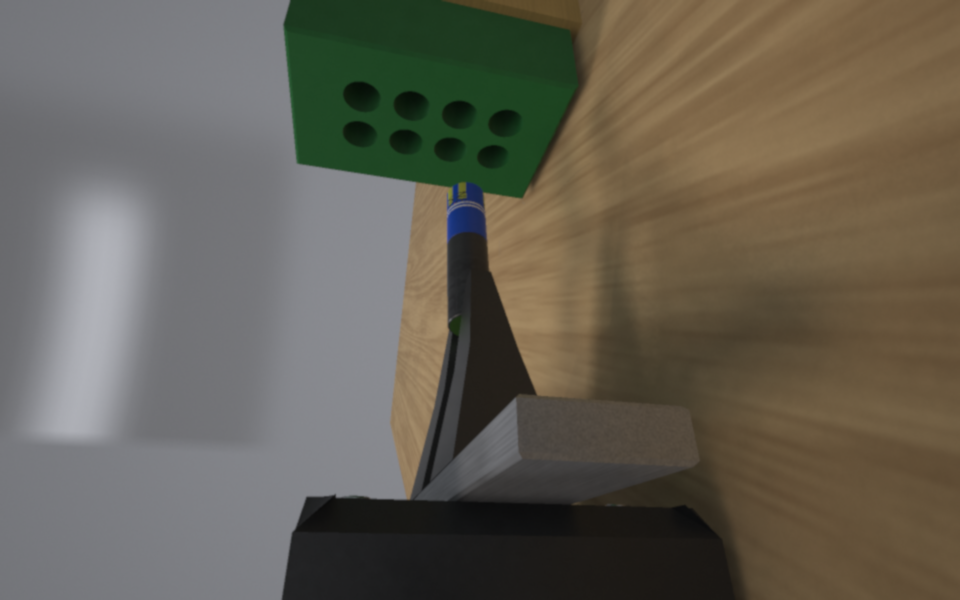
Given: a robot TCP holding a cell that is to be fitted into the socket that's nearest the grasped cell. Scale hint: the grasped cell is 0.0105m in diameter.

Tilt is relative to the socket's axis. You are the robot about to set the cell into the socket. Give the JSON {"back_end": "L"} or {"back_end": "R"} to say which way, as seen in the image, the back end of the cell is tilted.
{"back_end": "R"}
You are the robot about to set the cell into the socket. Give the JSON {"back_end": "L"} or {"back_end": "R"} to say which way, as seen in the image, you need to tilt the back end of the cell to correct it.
{"back_end": "L"}
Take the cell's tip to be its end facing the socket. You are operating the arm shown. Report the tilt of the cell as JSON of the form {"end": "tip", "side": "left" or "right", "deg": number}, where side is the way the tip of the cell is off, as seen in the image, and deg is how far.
{"end": "tip", "side": "left", "deg": 2}
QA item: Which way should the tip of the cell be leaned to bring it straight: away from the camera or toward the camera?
The tip should be leaned 8° toward the camera.
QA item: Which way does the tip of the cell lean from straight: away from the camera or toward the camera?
The tip leans 8° away from the camera.
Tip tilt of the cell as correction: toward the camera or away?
As correction, the tip should be tilted 8° toward the camera.
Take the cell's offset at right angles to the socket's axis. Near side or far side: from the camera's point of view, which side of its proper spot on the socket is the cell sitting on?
Far side
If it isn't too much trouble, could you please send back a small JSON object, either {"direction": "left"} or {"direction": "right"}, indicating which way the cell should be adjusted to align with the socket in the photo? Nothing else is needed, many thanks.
{"direction": "left"}
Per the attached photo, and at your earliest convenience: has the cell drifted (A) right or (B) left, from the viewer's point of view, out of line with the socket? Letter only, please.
A
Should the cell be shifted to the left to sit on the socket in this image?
Yes
